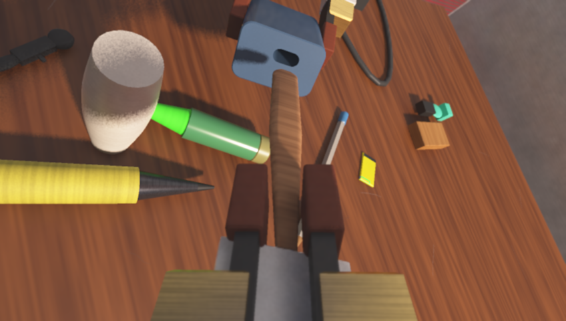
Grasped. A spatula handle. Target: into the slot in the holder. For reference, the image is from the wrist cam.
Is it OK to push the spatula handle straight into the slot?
Yes. It's lined up and straight, so guide it straight in.
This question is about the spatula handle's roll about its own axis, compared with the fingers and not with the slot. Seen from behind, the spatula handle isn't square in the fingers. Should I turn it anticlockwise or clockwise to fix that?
anticlockwise
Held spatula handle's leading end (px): [285, 73]
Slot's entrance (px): [286, 57]
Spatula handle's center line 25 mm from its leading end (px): [285, 101]
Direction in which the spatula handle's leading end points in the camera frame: [0.00, -0.65, 0.76]
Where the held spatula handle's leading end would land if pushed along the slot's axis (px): [285, 58]
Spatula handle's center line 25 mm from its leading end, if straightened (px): [284, 101]
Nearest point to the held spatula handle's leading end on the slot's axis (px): [286, 72]
